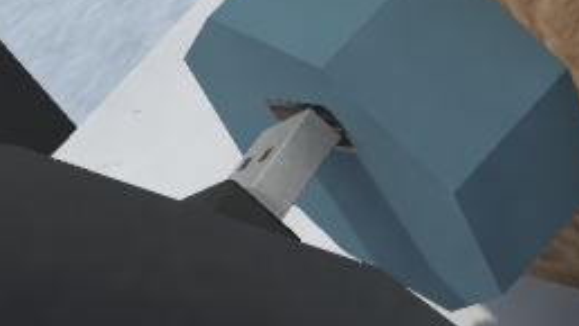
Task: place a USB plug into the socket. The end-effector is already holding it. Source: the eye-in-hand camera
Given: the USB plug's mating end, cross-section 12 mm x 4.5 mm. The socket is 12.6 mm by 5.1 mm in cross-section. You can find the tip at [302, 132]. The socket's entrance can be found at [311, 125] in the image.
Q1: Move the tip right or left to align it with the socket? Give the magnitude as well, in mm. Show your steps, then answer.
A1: Tip at [302, 132], socket at [311, 125]
Gap along the axis ≈ 1.1 mm
Pushed straight in, it lands at [309, 125]
Its miss has a component of 1.2 px left
Scale that way ≈ 9.74 px/mm
Offset = 1.2 / 9.74 = 0.1 mm
Answer: 0.1 mm right
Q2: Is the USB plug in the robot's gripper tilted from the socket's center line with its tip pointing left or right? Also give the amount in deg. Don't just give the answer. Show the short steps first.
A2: Tip at [302, 132]
10 mm back along its center line: [248, 205]
If it were straight, that would be at [237, 201]
The difference has a component of 10.7 px right
At about 9.9 px/mm, that's 10.7 / 9.9 = 1.1 mm
Its back end leans asin(1.1 / 10) = 6° that way, so its tip points left
Answer: 6° left
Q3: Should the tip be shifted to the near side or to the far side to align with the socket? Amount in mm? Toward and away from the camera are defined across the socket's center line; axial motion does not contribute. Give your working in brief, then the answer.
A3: Tip at [302, 132], socket at [311, 125]
Gap along the axis ≈ 1.1 mm
Pushed straight in, it lands at [309, 125]
Its miss has a component of 0.8 px to the far side
Scale that way ≈ 3.01 px/mm
Offset = 0.8 / 3.01 = 0.3 mm
Answer: 0.3 mm to the near side
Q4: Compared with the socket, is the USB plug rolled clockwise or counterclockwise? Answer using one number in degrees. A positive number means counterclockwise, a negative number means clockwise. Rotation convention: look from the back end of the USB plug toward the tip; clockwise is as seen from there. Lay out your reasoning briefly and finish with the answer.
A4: Across its tip, its midline runs from [286, 118] to [318, 147]
Matched to the socket, that would run from [288, 117] to [315, 147]
So it's rolled about 13° counterclockwise
Answer: +13
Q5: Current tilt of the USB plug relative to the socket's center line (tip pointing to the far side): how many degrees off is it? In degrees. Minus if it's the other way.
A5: +7
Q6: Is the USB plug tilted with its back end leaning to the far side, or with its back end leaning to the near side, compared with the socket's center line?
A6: Near side
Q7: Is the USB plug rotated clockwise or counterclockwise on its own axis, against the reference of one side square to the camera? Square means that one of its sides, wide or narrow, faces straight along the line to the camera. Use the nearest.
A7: Clockwise
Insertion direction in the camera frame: [0.68, -0.70, 0.19]
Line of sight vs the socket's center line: 72°
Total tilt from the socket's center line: 9°
